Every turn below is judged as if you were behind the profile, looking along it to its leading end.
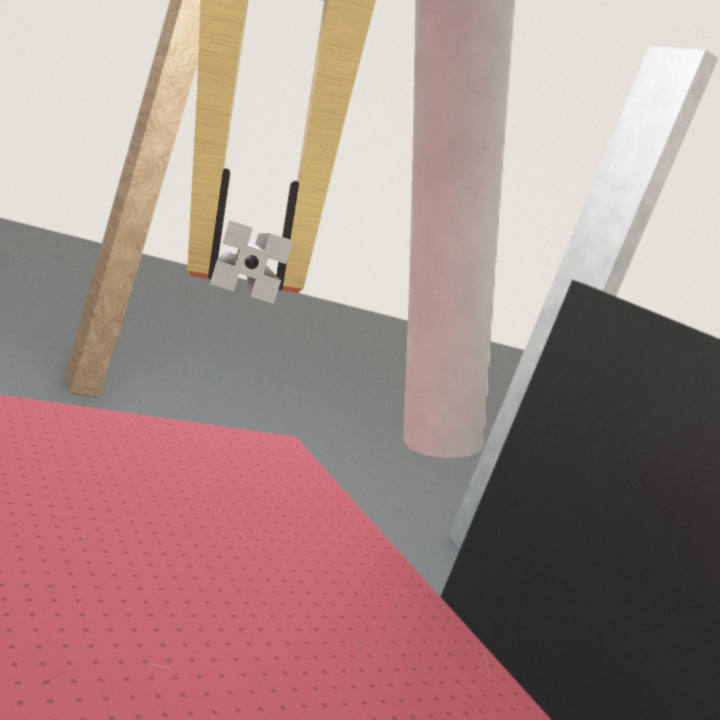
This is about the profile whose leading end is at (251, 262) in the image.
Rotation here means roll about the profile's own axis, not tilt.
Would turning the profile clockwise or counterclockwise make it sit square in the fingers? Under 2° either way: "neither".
clockwise
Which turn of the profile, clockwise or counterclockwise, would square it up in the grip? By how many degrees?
9° clockwise
